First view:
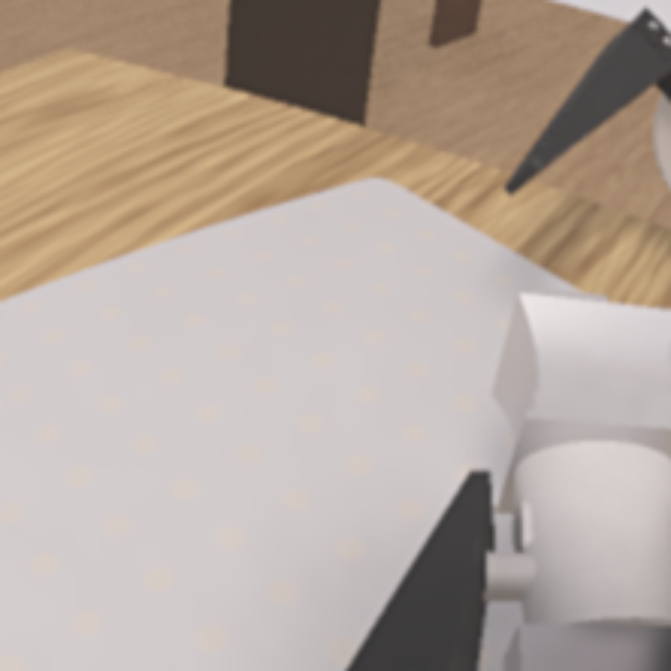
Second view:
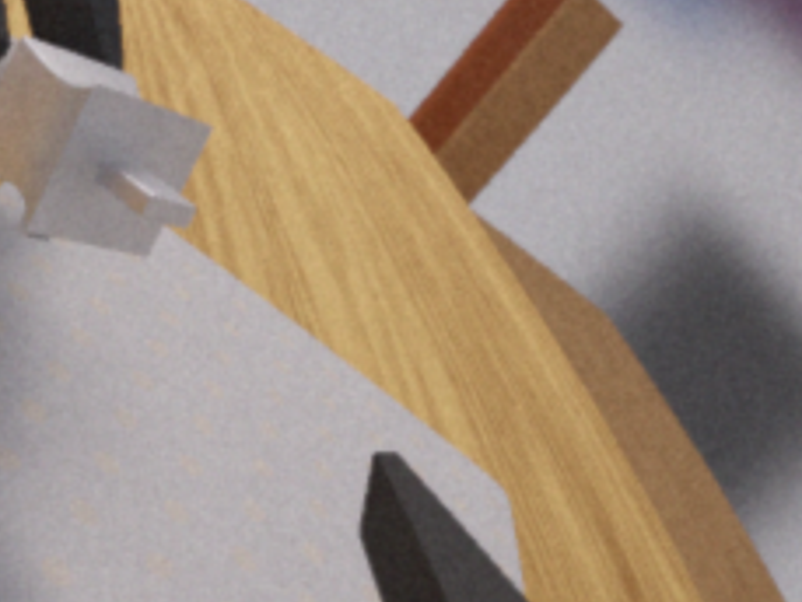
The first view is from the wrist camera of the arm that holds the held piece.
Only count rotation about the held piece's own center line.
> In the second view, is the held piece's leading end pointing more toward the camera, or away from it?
Toward
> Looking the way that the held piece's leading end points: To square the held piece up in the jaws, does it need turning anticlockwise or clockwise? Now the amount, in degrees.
Anticlockwise, 15°
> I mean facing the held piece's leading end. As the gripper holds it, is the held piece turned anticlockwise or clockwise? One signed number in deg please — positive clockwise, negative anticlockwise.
-15
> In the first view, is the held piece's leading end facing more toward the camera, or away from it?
Away
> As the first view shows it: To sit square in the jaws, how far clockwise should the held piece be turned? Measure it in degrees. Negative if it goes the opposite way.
-15
